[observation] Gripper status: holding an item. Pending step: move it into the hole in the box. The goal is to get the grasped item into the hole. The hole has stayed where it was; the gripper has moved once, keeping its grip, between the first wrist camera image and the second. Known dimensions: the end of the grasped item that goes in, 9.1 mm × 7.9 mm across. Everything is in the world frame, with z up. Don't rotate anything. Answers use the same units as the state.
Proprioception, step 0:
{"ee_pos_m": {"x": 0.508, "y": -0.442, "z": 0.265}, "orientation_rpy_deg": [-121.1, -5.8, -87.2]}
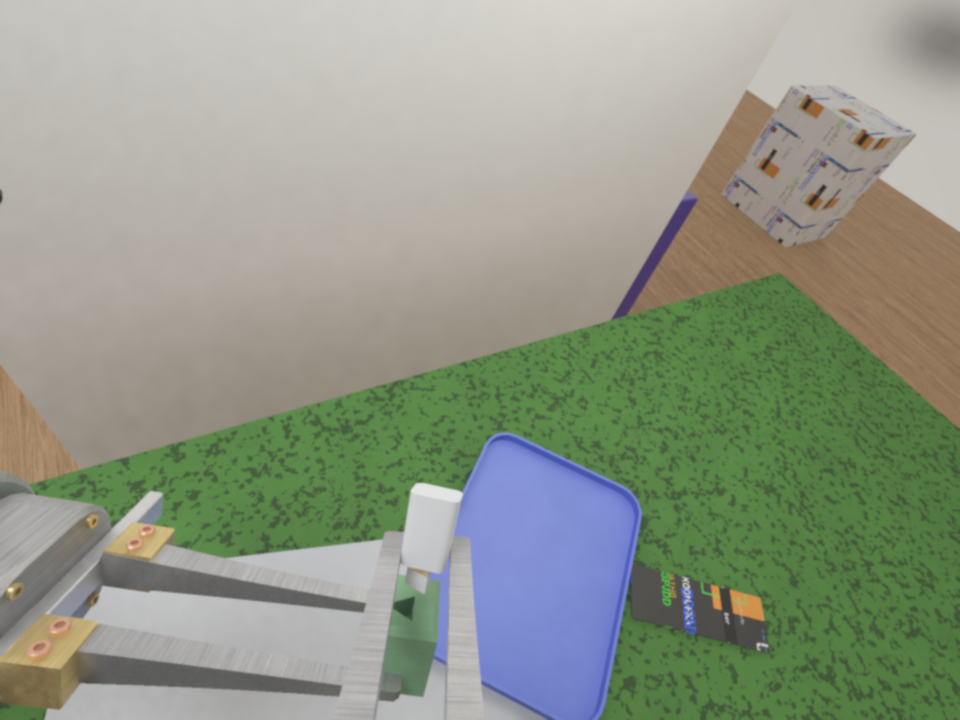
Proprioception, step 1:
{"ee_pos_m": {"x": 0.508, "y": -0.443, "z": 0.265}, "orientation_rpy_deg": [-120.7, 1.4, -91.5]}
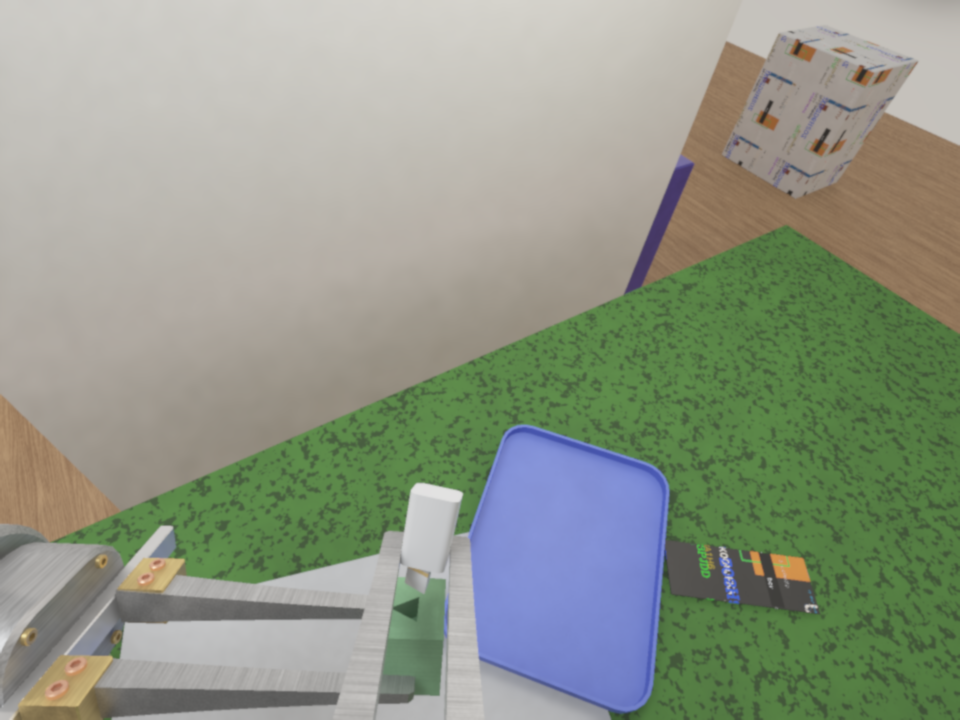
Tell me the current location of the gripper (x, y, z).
{"x": 0.508, "y": -0.443, "z": 0.265}
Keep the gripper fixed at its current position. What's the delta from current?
{"x": 0.000, "y": 0.000, "z": 0.000}
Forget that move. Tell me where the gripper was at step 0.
{"x": 0.508, "y": -0.442, "z": 0.265}
